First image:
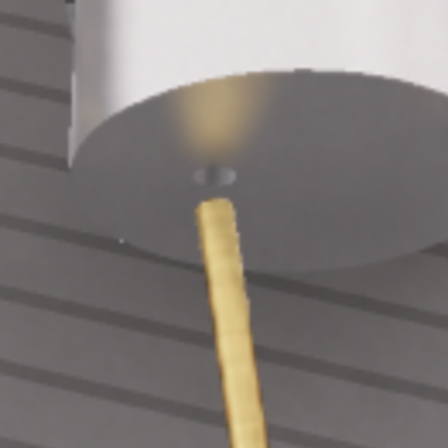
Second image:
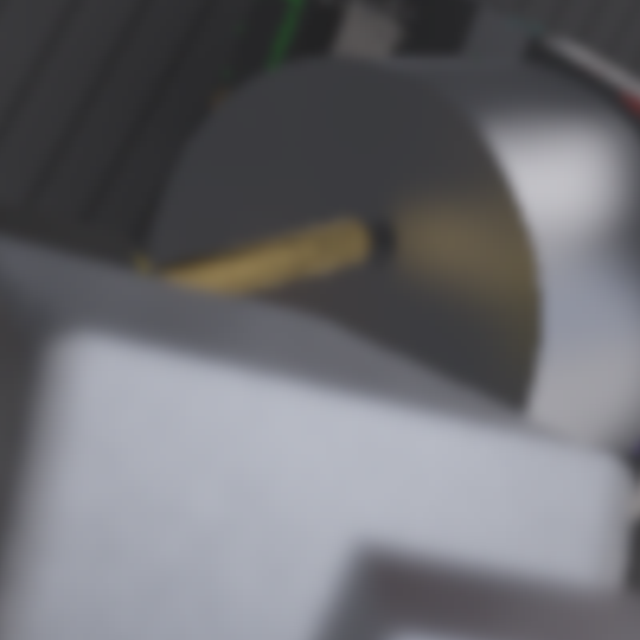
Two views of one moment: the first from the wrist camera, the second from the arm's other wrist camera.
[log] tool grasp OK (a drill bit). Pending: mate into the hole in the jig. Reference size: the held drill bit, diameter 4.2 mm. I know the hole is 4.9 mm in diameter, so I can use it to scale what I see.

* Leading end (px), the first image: (213, 205)
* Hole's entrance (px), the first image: (214, 176)
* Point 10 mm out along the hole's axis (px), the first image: (214, 258)
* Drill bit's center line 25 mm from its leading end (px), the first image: (245, 417)
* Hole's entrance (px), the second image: (376, 241)
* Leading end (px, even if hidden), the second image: (354, 240)
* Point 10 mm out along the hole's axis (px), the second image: (313, 246)
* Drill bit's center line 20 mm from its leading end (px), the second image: (209, 277)
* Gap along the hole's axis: 3.5 mm
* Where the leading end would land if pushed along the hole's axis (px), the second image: (375, 238)
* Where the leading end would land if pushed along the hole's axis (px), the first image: (213, 177)
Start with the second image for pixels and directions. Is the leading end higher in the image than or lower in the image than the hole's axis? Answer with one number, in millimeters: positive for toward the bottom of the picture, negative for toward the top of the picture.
-0.2
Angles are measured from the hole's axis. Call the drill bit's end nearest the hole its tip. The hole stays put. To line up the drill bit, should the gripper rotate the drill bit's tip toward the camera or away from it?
Rotate the tip 3.9° away from the camera.
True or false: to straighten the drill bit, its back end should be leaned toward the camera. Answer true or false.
true
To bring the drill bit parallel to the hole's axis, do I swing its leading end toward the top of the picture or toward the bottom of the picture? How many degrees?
Down, 6.3 degrees
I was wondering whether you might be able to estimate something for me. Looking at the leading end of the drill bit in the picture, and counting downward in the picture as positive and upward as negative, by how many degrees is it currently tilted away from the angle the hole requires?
-6.3°
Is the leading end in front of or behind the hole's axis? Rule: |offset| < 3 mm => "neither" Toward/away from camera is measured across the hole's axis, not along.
neither
